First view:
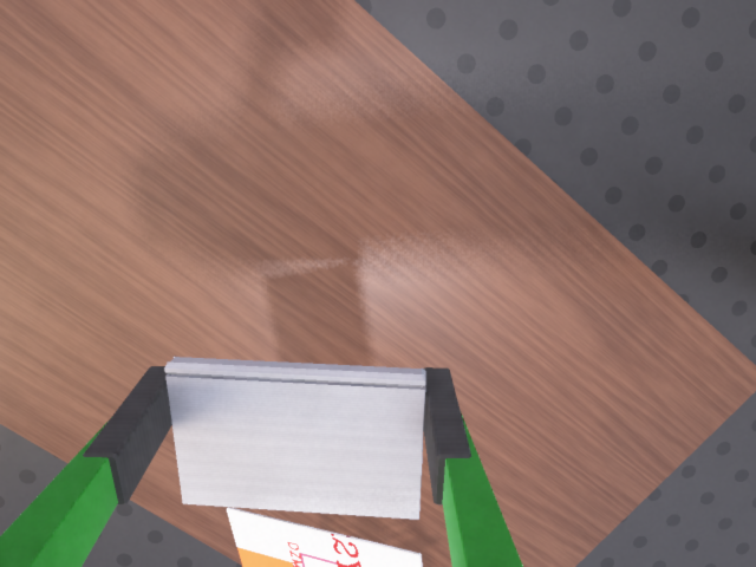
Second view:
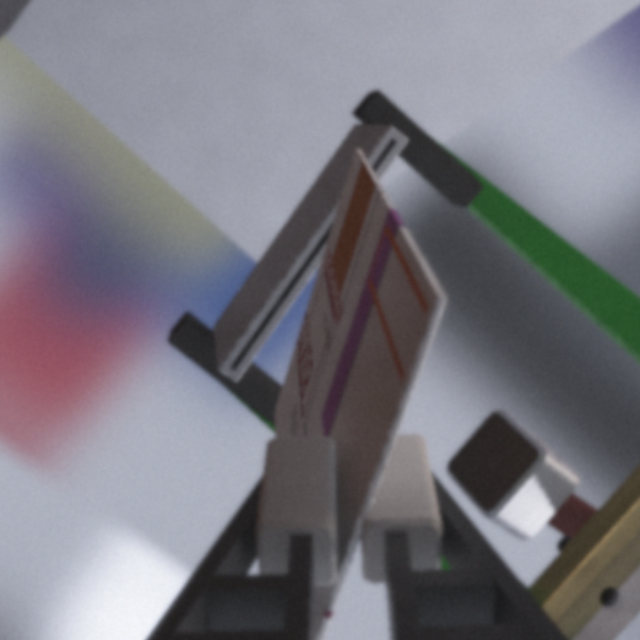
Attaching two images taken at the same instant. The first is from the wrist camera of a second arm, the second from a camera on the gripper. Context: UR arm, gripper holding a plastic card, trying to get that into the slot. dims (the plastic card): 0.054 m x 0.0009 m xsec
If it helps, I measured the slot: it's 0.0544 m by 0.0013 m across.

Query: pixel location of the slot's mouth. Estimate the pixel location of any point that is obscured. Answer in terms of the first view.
(301, 505)
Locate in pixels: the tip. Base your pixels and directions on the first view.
(315, 528)
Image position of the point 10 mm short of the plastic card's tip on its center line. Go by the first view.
(322, 560)
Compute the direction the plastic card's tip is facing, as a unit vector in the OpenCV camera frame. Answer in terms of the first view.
[-0.13, -0.94, -0.32]
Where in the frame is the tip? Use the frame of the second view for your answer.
(315, 285)
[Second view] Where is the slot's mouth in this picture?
(312, 256)
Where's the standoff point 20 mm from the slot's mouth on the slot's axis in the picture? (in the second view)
(327, 274)
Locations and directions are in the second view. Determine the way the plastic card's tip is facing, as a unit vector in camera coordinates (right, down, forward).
[-0.06, -0.34, 0.94]
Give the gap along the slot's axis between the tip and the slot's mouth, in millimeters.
3.8 mm
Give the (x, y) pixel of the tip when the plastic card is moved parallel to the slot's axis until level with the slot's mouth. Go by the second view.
(313, 281)
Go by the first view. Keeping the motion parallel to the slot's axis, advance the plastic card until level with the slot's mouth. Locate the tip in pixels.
(314, 516)
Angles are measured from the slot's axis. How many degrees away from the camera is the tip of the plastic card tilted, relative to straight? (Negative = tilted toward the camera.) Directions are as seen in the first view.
2°
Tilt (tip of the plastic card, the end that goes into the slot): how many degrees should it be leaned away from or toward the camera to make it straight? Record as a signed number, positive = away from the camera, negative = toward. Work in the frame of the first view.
-2°
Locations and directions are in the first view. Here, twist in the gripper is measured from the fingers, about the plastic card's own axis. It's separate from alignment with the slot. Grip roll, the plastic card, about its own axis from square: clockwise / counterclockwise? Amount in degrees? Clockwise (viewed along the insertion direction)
Clockwise, 19°
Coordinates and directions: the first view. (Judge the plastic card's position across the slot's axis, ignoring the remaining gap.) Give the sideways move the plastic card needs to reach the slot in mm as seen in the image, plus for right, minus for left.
-3.2 mm
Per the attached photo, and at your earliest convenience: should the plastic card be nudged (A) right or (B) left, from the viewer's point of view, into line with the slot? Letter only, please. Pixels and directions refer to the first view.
B
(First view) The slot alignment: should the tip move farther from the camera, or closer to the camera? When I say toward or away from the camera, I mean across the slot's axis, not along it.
Farther
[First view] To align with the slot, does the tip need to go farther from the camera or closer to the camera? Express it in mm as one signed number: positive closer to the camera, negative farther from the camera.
-3.9
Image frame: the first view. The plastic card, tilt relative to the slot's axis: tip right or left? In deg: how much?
Left, 8°
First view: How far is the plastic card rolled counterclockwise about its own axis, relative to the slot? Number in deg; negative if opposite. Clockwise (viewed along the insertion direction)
20
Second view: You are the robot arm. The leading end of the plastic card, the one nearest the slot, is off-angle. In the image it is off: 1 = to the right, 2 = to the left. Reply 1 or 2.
1
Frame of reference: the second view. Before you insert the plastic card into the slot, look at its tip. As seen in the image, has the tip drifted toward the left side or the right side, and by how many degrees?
The right side, 5 degrees
